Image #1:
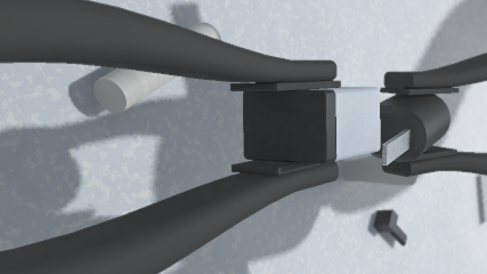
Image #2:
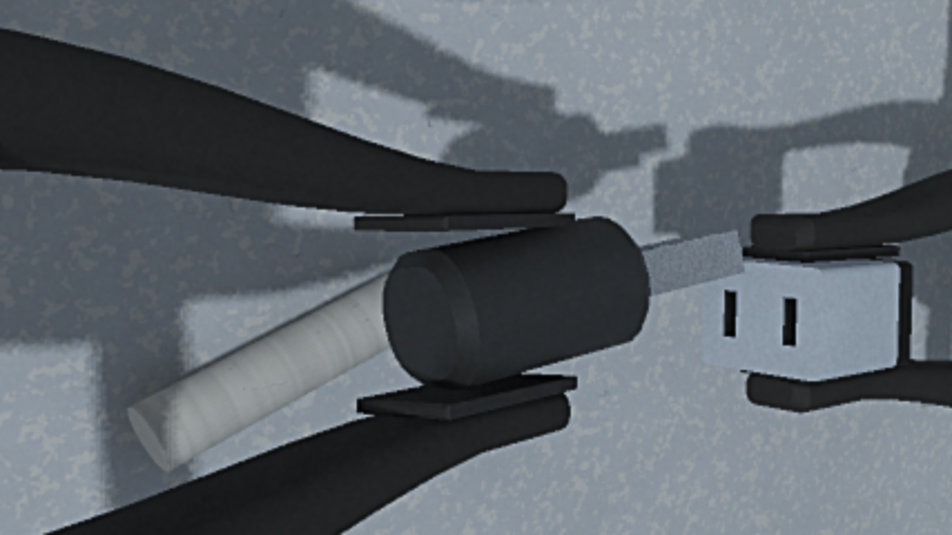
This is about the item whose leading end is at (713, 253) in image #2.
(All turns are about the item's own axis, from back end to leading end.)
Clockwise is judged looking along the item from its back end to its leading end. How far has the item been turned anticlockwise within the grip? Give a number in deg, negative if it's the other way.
5

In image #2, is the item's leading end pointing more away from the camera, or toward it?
Away
